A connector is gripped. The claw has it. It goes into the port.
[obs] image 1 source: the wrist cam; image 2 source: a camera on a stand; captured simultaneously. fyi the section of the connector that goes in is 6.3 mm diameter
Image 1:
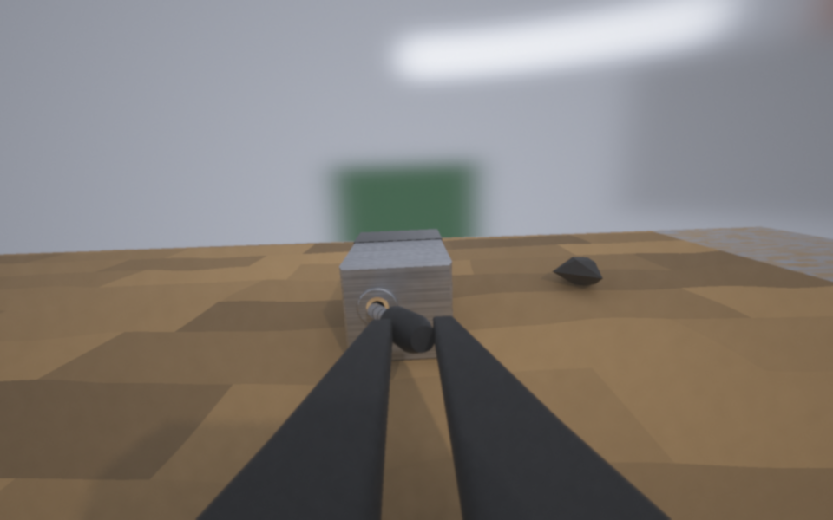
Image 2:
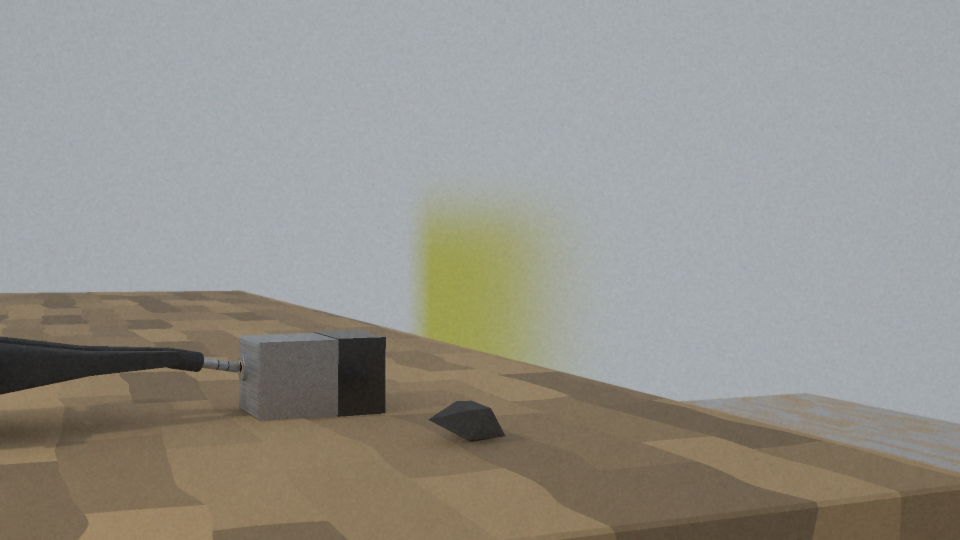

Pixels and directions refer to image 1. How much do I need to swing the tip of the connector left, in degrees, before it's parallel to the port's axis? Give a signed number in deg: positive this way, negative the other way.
-17

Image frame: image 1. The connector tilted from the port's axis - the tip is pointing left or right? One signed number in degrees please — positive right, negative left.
-17

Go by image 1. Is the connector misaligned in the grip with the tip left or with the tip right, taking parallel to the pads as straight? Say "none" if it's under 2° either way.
Left
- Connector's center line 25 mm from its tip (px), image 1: (391, 320)
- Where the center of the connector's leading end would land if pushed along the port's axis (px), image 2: (240, 367)
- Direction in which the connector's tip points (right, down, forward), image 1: [-0.38, -0.01, 0.93]
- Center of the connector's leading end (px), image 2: (238, 367)
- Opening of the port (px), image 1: (377, 307)
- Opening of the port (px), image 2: (240, 367)
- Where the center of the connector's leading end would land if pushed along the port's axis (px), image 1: (374, 309)
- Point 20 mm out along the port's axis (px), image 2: (208, 368)

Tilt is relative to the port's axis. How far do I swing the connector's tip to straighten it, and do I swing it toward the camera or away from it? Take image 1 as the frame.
17°, toward the camera

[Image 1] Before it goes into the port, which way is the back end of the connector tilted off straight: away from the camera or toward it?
The back end is tilted 17° toward the camera.
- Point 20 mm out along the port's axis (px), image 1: (373, 327)
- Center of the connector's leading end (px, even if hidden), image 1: (373, 309)
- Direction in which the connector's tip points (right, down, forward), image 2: [0.65, 0.19, 0.73]

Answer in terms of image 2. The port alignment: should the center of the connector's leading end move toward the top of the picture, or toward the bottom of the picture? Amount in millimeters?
0 mm

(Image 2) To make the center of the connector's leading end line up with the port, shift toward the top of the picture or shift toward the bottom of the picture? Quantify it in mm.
0 mm
